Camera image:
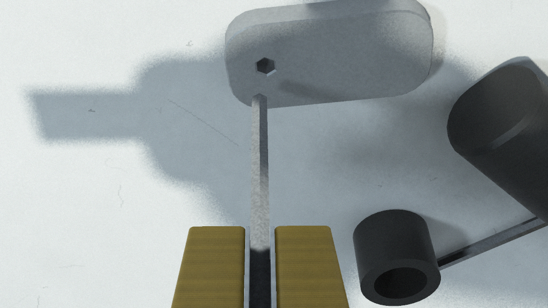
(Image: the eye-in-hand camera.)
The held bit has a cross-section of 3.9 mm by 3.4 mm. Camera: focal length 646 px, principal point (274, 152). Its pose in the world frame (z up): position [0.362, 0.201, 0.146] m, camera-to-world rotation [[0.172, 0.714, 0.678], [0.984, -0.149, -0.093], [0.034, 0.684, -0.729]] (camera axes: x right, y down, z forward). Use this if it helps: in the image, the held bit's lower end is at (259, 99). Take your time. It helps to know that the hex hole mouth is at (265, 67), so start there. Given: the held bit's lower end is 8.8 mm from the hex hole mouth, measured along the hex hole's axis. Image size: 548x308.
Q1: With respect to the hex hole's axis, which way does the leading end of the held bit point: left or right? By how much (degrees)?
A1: 1° right
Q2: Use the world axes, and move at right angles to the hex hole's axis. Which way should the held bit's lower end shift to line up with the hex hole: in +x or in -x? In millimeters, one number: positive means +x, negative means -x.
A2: -2
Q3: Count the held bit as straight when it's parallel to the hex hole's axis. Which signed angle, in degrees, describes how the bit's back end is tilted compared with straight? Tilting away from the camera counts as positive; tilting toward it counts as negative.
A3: -4°
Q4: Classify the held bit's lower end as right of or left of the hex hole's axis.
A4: left
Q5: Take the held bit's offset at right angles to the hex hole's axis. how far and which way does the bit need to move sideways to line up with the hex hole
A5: 2 mm right
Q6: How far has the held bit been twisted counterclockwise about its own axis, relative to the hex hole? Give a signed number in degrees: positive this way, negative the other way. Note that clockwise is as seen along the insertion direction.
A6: -6
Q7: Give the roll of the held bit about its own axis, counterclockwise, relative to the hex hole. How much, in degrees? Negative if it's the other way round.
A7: -6
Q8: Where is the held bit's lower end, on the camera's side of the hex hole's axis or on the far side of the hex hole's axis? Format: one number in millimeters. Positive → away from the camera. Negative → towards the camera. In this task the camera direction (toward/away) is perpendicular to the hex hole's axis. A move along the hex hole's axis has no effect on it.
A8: 3
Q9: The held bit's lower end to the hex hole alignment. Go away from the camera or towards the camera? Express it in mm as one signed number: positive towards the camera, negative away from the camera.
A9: 3
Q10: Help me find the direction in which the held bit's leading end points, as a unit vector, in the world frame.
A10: [0.07, 0.00, -1.00]
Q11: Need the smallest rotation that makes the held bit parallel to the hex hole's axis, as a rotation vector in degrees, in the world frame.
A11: [0, 4, 0]
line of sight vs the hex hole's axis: 36°
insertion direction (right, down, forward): [-0.03, -0.68, 0.73]
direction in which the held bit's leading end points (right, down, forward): [-0.02, -0.63, 0.77]
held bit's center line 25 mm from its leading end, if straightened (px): (261, 177)
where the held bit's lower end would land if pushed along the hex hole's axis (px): (258, 76)
